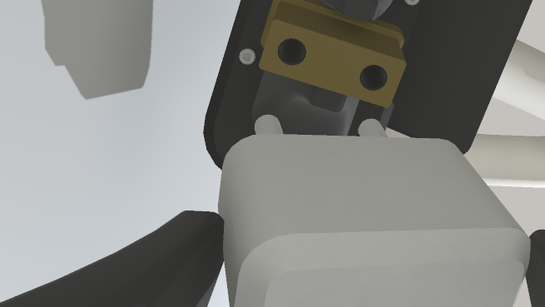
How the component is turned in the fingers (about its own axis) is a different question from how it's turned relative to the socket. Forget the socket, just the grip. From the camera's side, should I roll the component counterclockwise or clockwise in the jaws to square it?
counterclockwise
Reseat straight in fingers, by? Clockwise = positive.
-10.1°
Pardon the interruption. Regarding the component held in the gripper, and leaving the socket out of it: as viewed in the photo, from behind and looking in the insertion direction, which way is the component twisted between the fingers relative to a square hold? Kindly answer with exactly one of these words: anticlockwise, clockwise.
clockwise
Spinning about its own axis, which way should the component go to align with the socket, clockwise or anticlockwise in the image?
It should go clockwise.
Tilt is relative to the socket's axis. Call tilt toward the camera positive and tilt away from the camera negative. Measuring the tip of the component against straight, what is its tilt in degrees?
+4.6°
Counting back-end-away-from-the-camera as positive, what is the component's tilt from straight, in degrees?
4.6 degrees
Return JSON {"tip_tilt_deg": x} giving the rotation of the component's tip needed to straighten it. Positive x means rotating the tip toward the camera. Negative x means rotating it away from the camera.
{"tip_tilt_deg": -4.6}
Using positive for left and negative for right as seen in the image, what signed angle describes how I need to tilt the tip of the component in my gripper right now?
-13.2°
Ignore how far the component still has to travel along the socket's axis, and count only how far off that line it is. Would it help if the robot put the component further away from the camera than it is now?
No
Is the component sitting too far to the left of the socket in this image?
Yes
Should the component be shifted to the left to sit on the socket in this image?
No
